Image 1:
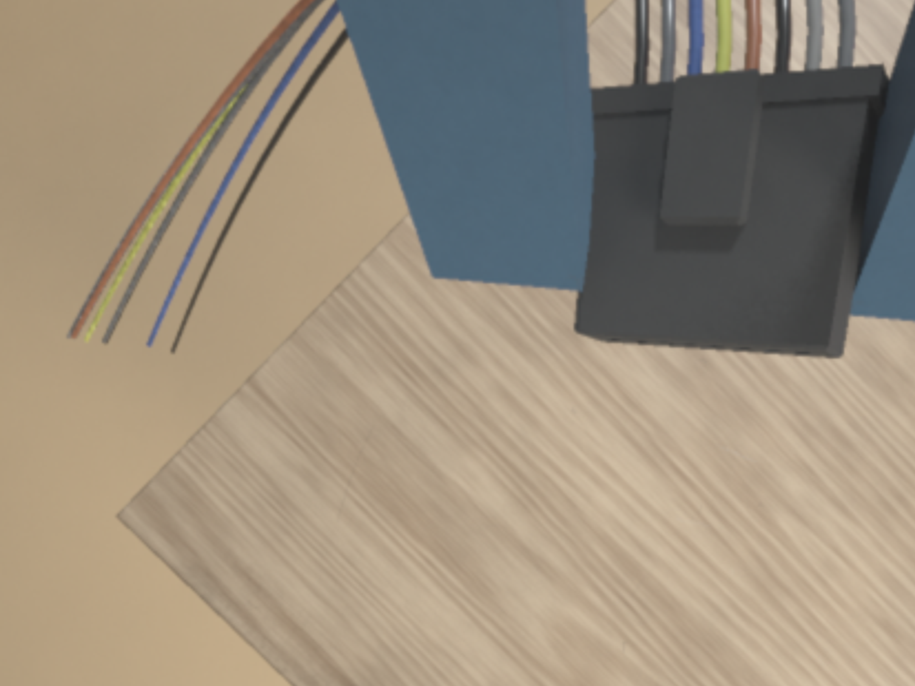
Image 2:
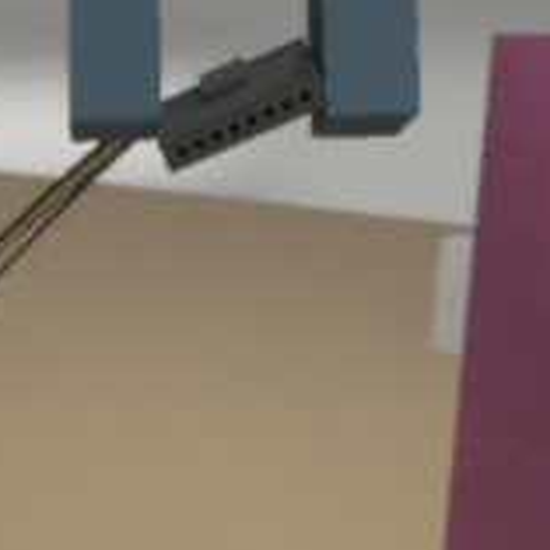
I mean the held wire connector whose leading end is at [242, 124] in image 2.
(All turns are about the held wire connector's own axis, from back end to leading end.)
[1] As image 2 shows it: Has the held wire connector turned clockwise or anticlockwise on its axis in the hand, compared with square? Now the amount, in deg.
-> Anticlockwise, 25°

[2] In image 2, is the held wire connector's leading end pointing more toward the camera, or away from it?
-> Toward
